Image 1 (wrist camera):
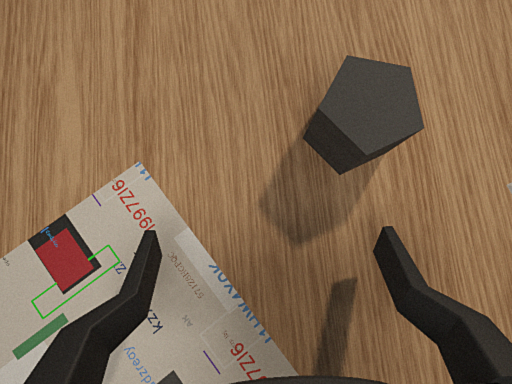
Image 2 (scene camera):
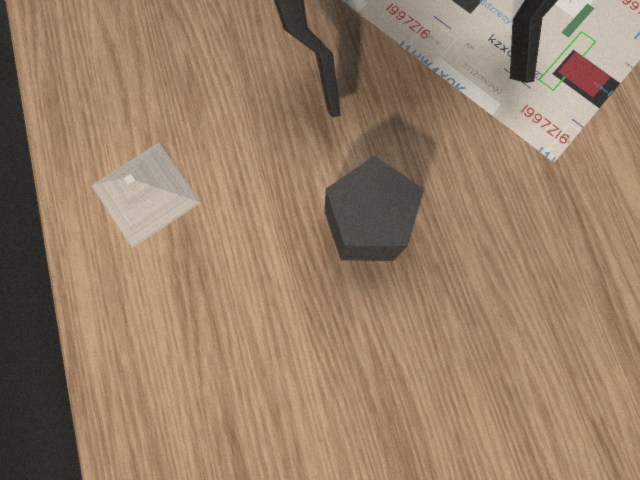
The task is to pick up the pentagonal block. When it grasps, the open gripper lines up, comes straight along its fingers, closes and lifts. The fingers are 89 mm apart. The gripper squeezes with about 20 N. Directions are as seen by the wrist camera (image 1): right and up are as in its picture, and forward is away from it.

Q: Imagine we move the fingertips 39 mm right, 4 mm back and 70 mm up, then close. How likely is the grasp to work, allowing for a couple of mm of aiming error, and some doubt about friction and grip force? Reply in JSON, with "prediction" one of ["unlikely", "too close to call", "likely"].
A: {"prediction": "too close to call"}
